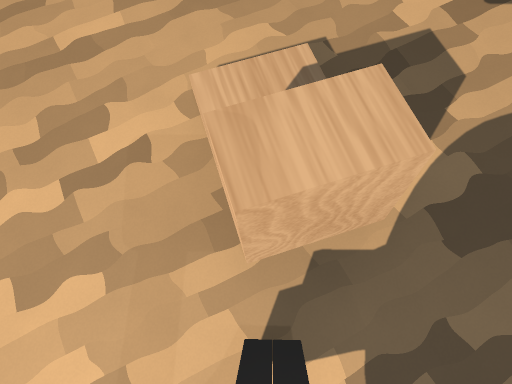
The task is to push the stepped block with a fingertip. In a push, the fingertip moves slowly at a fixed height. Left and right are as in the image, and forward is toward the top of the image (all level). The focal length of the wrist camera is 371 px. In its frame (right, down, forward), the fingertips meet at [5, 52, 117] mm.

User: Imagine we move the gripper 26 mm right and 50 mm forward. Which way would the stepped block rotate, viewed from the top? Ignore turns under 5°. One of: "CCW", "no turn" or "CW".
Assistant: CCW
